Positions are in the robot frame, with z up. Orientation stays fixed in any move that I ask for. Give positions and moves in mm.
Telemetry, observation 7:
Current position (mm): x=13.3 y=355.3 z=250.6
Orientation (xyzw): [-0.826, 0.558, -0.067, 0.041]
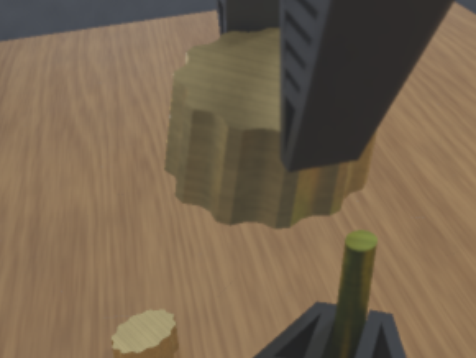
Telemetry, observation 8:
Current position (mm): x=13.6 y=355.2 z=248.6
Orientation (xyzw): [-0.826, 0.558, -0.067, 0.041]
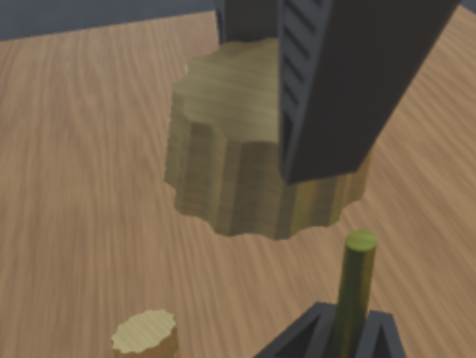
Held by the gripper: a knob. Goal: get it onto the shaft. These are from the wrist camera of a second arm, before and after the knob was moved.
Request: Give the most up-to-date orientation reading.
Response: [-0.826, 0.558, -0.067, 0.041]
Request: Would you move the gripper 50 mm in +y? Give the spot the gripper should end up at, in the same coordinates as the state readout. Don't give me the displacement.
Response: x=13.6 y=405.2 z=248.6
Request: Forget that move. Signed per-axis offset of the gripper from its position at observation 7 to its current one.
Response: x=0.3 y=-0.1 z=-2.0
